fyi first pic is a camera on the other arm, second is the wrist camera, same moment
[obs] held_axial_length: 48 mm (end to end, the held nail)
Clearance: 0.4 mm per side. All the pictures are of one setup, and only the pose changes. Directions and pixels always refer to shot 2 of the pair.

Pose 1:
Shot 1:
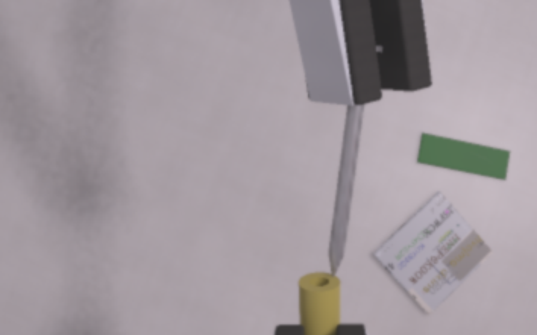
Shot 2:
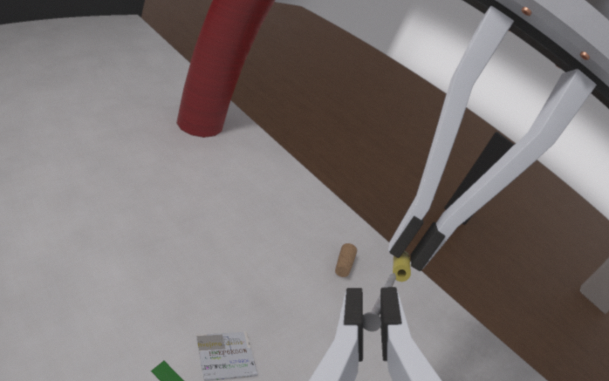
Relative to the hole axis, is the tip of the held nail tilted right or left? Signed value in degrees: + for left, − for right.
-9

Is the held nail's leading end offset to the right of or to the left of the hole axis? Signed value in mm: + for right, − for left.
-3.4

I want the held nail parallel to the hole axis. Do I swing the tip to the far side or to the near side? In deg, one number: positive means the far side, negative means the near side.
+1

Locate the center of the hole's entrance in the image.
[401, 273]

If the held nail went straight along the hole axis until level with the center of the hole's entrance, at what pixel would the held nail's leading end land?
[394, 273]

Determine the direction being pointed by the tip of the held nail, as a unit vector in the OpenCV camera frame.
[0.25, -0.18, 0.95]

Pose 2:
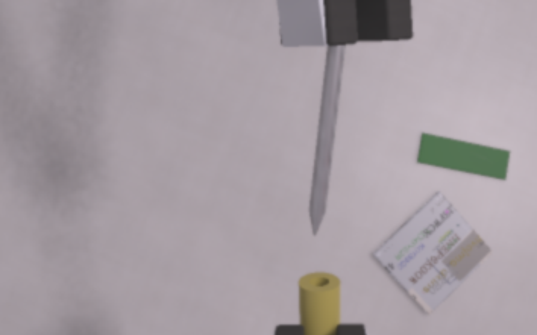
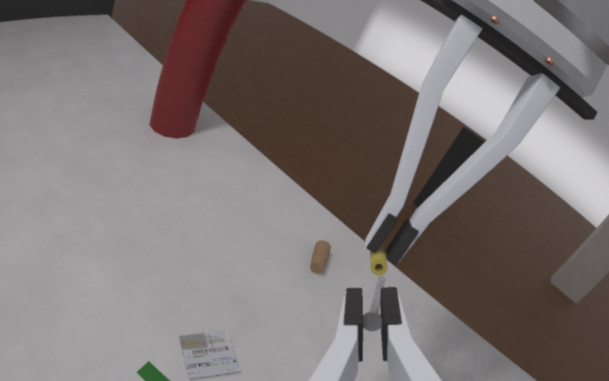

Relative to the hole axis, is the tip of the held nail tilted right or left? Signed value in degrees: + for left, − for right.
-7

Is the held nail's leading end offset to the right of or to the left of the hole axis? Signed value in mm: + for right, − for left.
+1.1

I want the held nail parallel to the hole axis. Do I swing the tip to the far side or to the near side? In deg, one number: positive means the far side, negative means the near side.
-3

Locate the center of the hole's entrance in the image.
[378, 267]

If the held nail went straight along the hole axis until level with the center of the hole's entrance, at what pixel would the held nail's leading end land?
[381, 267]

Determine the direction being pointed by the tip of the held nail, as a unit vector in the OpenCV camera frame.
[0.13, -0.15, 0.98]

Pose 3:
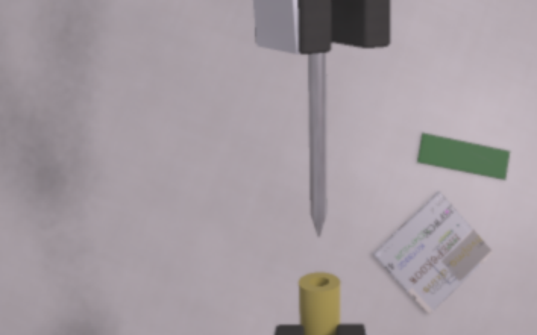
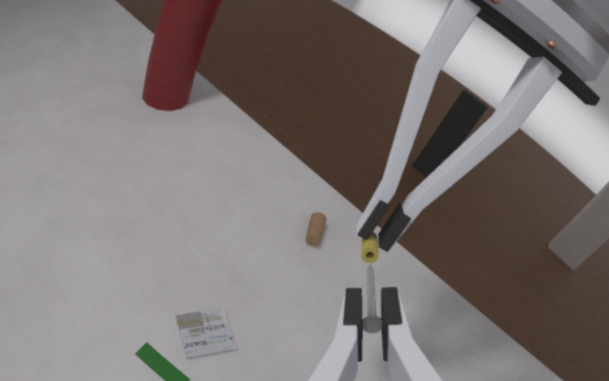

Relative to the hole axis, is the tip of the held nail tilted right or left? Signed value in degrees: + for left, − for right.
0

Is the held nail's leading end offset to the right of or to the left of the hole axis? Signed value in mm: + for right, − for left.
0.0

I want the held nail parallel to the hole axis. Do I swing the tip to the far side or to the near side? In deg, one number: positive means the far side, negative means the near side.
0

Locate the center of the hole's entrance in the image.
[369, 255]

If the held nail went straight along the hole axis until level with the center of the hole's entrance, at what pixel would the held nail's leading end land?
[369, 255]

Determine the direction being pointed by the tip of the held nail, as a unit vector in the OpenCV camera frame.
[0.00, -0.29, 0.96]

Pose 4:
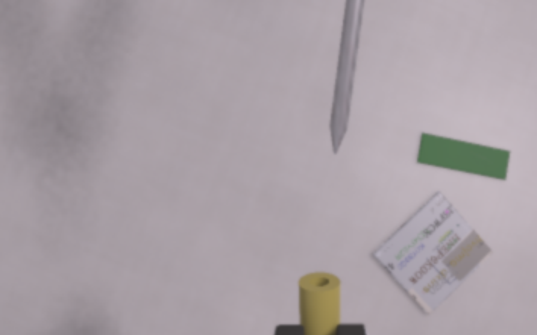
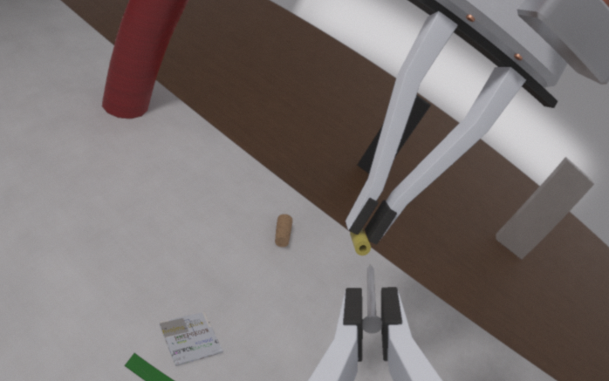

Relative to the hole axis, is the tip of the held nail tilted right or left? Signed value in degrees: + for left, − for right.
-9

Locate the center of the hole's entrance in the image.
[362, 248]

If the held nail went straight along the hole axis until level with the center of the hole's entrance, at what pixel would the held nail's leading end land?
[361, 241]

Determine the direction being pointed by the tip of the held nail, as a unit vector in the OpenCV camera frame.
[0.00, -0.29, 0.96]

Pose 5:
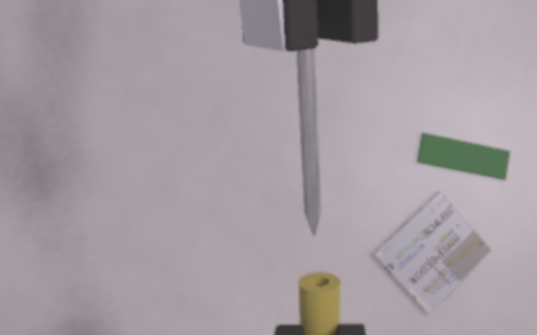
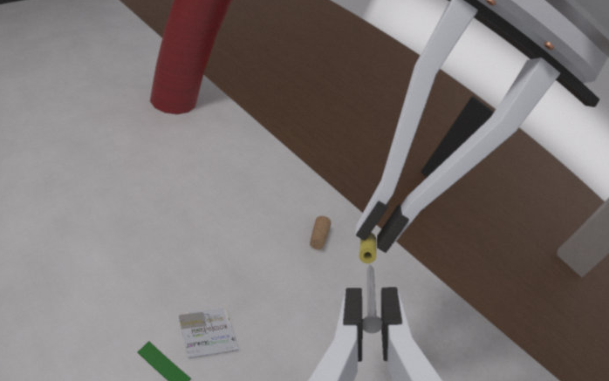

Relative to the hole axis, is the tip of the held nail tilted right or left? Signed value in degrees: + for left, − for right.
+2

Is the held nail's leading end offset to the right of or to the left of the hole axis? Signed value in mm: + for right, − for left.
+1.4

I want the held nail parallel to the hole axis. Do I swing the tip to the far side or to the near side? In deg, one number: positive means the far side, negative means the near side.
+1

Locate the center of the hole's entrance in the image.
[367, 255]

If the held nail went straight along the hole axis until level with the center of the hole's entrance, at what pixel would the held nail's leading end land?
[370, 255]

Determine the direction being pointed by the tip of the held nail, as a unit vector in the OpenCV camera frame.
[0.00, -0.29, 0.96]

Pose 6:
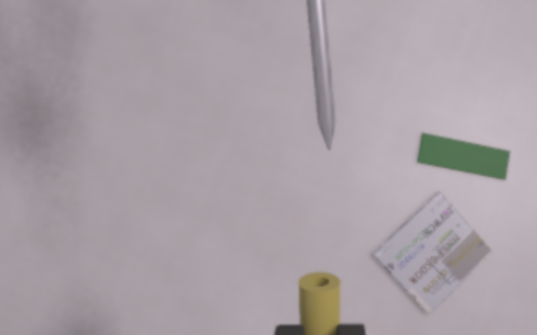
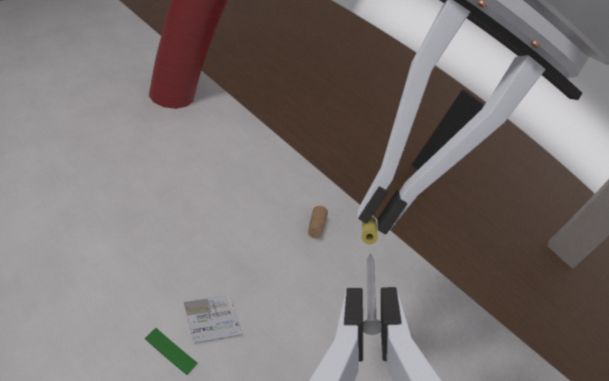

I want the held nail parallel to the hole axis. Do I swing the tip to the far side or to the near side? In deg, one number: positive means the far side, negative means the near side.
+9

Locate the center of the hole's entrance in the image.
[369, 237]

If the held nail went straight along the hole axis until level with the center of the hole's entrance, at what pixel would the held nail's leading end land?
[369, 230]

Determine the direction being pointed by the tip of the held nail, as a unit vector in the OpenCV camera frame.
[0.00, -0.43, 0.90]
